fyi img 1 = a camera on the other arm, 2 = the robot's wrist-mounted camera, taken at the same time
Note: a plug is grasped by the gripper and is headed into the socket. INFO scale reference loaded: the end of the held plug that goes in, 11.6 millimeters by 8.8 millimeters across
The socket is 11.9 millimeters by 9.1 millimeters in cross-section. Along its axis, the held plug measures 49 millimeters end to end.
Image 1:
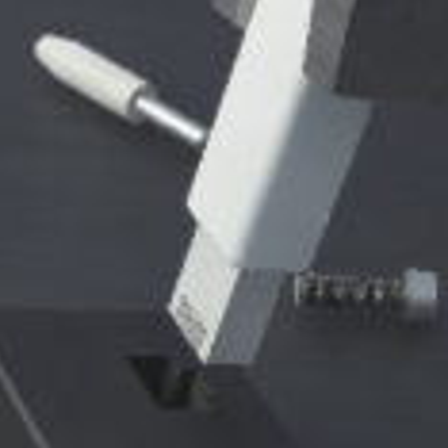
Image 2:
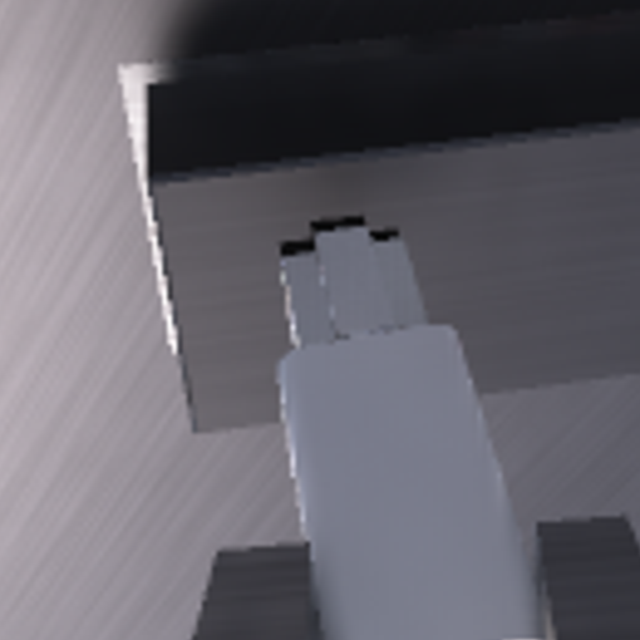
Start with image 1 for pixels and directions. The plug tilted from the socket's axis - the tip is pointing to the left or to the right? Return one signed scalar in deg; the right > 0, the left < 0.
-2

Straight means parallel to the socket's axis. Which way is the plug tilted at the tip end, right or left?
Left

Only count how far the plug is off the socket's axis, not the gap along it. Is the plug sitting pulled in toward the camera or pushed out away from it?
Pushed out away from the camera, 2 mm.

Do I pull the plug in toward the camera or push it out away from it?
Pull it in toward the camera, 2 mm.

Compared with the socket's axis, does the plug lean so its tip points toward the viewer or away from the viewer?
away
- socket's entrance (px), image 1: [166, 381]
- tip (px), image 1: [208, 338]
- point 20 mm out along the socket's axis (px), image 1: [208, 243]
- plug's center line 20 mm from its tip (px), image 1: [258, 203]
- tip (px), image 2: [344, 272]
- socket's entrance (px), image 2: [342, 262]
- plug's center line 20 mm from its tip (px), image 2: [380, 418]
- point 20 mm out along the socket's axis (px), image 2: [362, 403]
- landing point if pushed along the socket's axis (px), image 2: [338, 230]
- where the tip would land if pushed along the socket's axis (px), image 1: [195, 381]

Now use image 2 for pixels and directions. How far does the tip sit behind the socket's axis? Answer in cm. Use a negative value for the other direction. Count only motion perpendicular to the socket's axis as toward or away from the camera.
-0.4

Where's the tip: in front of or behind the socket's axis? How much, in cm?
0.4 cm in front

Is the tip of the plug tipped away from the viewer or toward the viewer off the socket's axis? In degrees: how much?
1 deg away

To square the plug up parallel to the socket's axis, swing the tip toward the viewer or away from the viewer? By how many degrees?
1 deg toward
